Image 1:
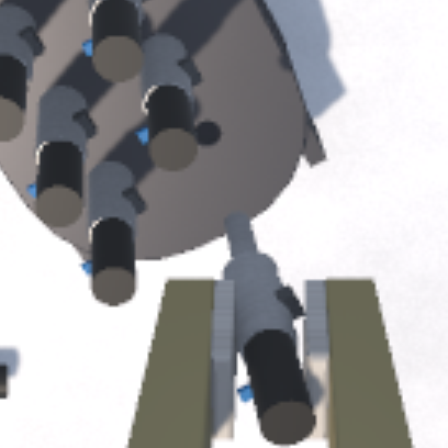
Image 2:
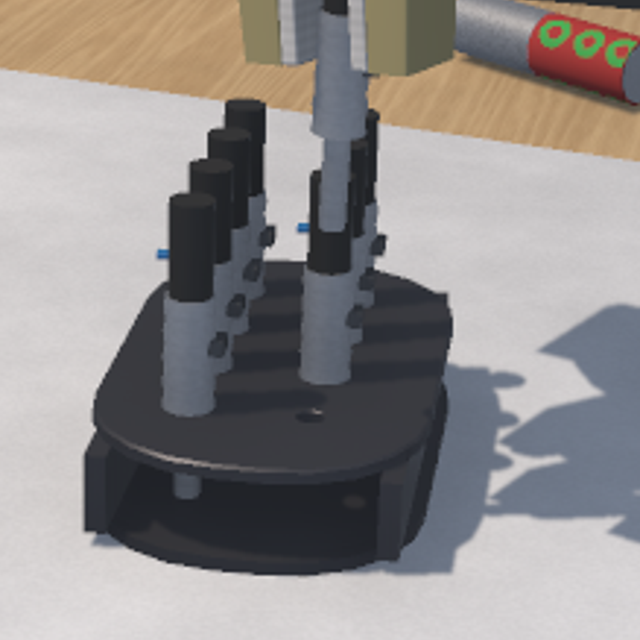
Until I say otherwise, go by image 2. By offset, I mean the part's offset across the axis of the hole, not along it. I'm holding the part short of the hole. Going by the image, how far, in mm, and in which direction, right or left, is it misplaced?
2 mm, right
